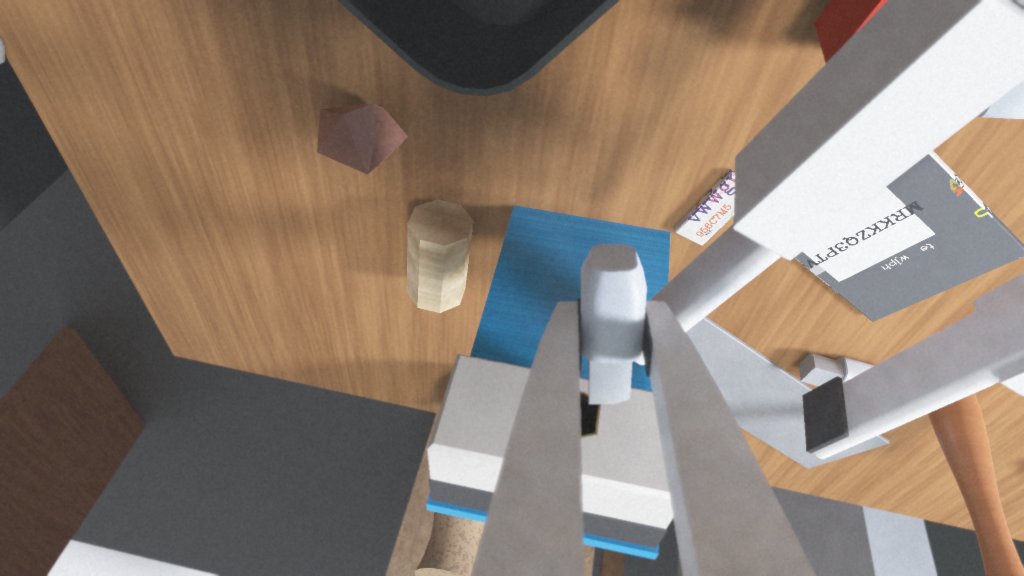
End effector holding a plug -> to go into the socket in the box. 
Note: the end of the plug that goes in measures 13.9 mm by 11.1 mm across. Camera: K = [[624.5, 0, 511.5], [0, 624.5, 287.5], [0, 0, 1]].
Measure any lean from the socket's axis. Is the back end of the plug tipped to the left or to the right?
left

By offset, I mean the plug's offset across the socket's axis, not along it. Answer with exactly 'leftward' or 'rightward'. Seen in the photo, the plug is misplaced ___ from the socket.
rightward

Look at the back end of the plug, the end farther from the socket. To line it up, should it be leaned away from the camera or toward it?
Toward it

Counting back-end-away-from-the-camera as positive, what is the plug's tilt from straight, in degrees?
14 degrees

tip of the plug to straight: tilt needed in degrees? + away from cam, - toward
+14°

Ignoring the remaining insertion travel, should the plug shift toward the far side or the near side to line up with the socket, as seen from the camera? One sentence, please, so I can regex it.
It should shift toward the near side.

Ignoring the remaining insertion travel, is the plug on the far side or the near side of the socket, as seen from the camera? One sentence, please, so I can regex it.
It is on the far side.

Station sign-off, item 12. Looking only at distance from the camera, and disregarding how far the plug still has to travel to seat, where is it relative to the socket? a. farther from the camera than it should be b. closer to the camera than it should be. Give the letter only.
a

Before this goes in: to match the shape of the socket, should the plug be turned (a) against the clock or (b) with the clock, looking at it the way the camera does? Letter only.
b
